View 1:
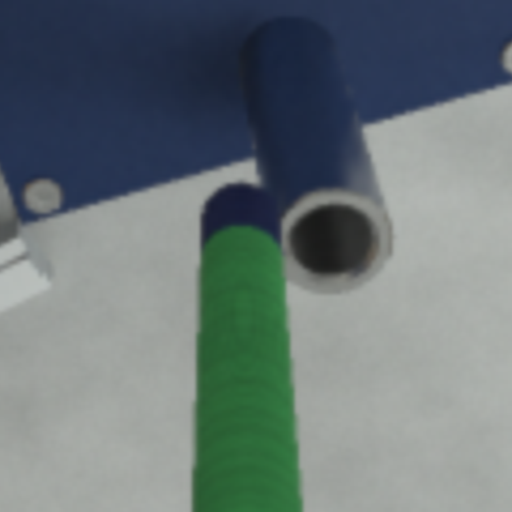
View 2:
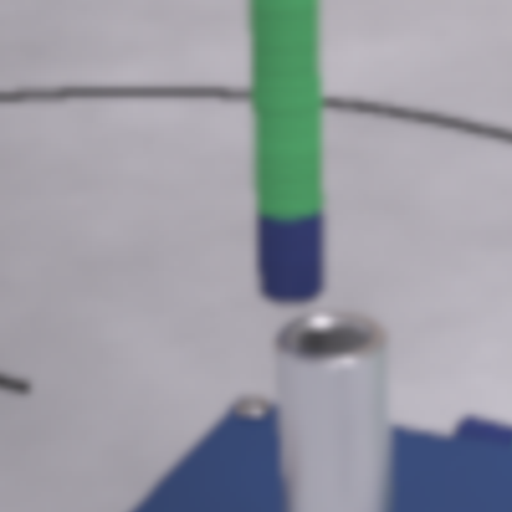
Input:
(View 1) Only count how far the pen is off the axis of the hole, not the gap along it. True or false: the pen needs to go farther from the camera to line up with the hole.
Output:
True

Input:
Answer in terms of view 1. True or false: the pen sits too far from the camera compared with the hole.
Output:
False

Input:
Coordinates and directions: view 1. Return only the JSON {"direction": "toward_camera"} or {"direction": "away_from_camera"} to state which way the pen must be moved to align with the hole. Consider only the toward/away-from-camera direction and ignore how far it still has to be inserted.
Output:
{"direction": "away_from_camera"}

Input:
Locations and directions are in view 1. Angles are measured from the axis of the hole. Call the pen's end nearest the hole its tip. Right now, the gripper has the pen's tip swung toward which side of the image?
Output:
Right

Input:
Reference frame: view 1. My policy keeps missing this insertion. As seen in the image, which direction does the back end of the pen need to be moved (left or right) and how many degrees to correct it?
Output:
Right, 3 degrees

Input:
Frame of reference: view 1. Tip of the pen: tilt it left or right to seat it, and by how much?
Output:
Left by 3°

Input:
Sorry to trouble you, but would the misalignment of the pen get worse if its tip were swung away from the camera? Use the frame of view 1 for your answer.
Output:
Yes

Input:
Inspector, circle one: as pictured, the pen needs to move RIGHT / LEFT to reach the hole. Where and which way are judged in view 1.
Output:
Right

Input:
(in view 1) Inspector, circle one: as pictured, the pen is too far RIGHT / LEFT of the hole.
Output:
Left

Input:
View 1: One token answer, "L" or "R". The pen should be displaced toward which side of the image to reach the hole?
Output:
R
